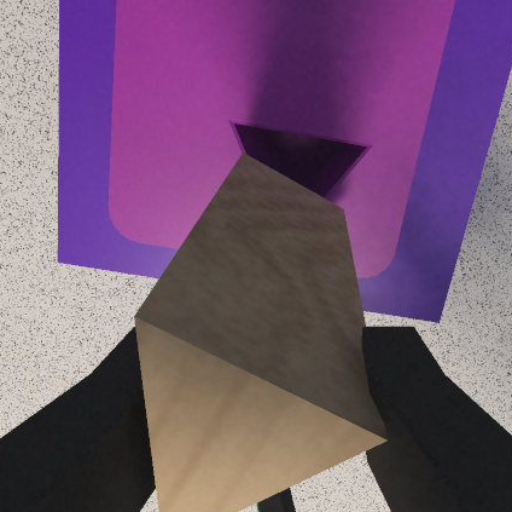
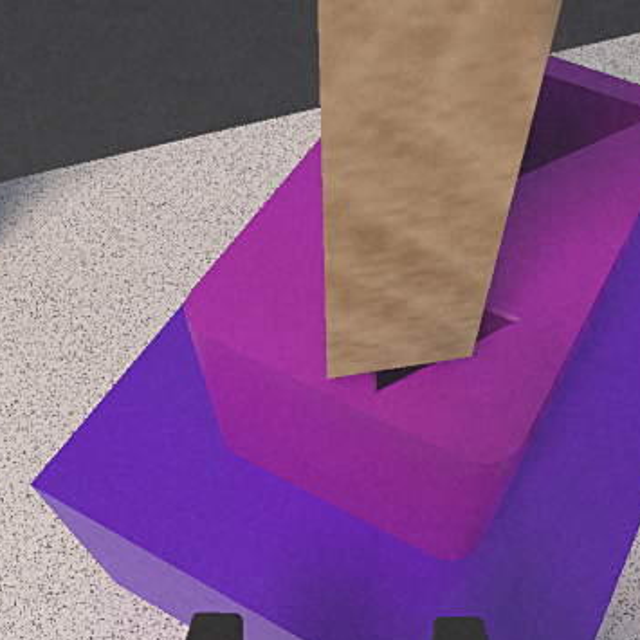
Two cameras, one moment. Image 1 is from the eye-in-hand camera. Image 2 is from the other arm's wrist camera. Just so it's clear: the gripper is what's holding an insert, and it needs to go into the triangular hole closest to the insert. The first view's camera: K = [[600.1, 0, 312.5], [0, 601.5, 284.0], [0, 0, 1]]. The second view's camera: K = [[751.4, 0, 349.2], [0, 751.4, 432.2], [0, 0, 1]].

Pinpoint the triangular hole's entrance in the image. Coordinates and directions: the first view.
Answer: (294, 174)
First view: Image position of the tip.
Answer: (278, 209)
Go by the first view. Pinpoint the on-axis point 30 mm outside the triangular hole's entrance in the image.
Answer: (291, 198)
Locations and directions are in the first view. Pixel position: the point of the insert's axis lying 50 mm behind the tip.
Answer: (267, 261)
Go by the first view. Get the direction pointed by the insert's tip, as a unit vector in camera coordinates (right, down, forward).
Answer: [0.00, -0.37, 0.93]
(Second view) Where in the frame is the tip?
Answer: (390, 333)
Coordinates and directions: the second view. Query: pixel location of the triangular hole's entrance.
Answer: (420, 320)
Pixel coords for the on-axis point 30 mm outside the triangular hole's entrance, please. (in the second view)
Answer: (431, 238)
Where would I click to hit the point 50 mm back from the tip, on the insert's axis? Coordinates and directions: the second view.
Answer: (406, 174)
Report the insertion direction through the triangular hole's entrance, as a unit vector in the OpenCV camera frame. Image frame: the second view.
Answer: [0.00, 0.49, 0.87]
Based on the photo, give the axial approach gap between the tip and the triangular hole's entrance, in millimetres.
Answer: 4.8 mm
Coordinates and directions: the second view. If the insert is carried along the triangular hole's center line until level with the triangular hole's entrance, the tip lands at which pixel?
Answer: (389, 345)
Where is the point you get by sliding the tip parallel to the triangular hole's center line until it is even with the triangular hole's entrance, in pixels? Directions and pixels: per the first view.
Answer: (279, 205)
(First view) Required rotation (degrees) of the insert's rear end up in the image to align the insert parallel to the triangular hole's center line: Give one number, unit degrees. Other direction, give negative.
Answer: -1
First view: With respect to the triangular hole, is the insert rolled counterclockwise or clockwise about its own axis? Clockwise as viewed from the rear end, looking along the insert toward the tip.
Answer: clockwise
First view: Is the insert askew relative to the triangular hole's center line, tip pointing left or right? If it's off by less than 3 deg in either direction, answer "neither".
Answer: neither
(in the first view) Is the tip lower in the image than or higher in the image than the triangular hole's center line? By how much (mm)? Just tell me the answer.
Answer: lower, 10.3 mm
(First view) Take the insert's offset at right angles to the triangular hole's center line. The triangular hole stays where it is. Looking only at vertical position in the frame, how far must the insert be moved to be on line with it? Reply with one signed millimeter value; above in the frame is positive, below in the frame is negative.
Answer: +10.3 mm
